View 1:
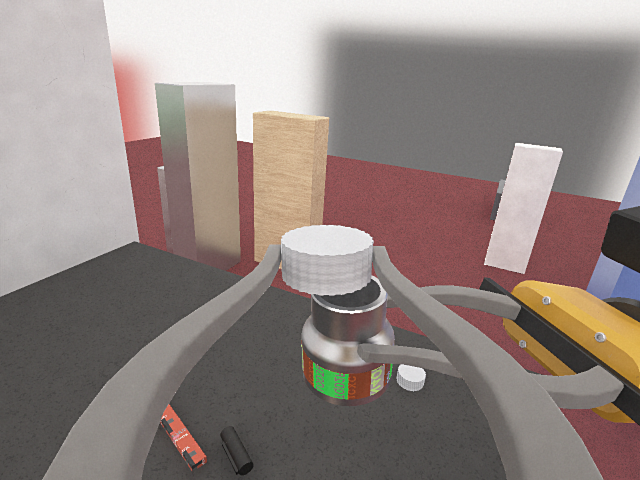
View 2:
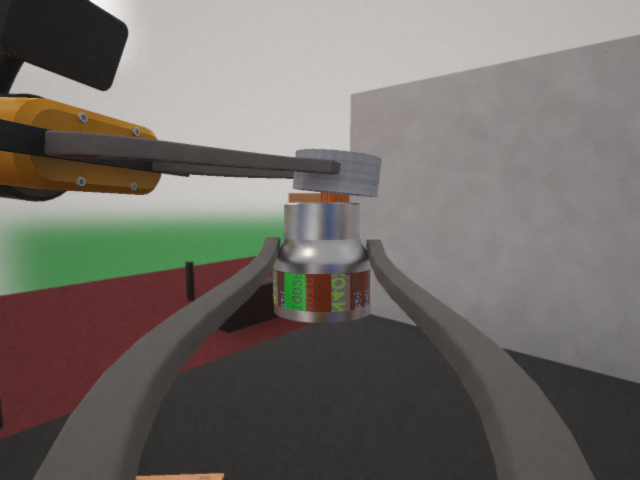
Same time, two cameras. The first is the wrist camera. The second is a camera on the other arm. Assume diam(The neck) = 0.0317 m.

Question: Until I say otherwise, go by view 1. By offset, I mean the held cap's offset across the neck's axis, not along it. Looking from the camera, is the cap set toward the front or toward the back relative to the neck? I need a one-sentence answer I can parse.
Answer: It is set toward the back.

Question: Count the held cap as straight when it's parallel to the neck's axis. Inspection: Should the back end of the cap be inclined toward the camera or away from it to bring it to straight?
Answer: The back end should be inclined 6° toward the camera.

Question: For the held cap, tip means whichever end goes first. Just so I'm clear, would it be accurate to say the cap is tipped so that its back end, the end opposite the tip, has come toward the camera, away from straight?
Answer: No

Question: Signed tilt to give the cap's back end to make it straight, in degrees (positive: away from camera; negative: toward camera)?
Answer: -6°

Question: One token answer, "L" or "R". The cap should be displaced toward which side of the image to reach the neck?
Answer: R
